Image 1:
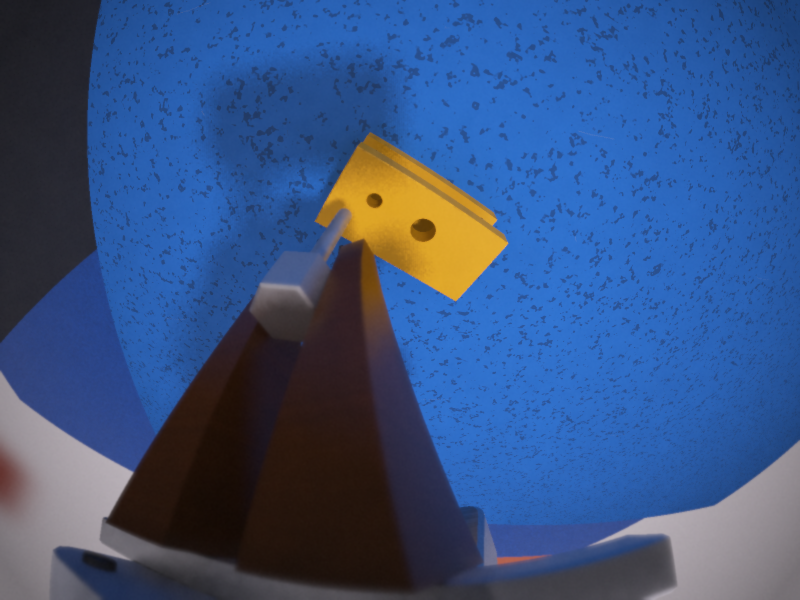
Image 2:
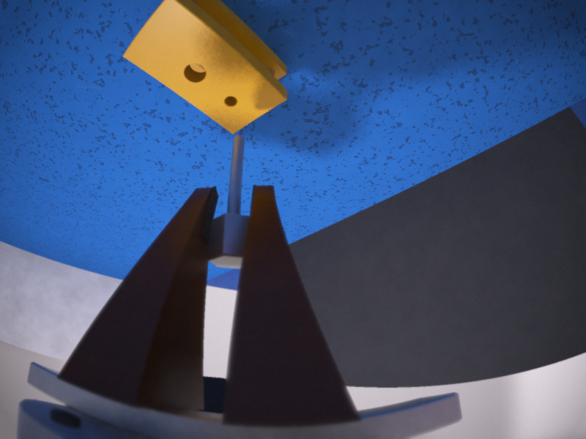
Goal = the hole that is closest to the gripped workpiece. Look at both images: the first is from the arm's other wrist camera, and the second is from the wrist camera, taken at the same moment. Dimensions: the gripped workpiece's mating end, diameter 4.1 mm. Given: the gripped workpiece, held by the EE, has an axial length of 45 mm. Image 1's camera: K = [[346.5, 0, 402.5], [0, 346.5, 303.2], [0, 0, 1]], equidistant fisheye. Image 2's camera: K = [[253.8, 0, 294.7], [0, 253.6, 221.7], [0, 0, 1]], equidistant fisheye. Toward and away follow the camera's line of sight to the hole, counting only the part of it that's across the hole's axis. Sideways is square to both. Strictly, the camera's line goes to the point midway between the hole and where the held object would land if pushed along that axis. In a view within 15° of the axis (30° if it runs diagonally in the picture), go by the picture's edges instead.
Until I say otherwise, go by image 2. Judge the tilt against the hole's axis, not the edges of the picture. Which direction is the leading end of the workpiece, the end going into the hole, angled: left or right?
left

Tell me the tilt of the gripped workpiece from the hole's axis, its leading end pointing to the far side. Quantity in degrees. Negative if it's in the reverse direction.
-1

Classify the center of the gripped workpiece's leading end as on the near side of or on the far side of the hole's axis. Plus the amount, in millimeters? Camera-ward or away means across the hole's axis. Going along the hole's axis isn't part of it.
2.6 mm to the far side

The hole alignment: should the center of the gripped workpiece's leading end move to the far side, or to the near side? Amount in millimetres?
2.6 mm to the near side

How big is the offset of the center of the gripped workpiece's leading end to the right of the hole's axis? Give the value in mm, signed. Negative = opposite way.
+5.8

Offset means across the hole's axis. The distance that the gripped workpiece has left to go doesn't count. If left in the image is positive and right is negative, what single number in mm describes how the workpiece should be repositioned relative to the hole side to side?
+5.8 mm

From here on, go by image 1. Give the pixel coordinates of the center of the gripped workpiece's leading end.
x=344, y=215

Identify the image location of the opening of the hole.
x=374, y=201

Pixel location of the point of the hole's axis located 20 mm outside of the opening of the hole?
x=365, y=226

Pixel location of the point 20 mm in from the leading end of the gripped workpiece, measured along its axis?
x=323, y=248

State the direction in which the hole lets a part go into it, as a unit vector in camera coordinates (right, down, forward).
[0.05, -0.60, 0.80]

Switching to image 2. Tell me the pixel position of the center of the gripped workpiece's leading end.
x=239, y=139

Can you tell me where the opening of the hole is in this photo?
x=230, y=101

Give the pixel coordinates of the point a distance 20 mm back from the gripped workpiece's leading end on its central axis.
x=235, y=185

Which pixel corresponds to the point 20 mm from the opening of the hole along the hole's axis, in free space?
x=222, y=136

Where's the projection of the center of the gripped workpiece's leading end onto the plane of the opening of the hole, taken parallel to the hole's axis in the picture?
x=244, y=109

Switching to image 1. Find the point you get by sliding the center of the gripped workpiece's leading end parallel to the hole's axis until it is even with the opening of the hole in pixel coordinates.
x=355, y=194

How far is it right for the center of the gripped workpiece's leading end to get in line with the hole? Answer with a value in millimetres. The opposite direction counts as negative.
+6.3
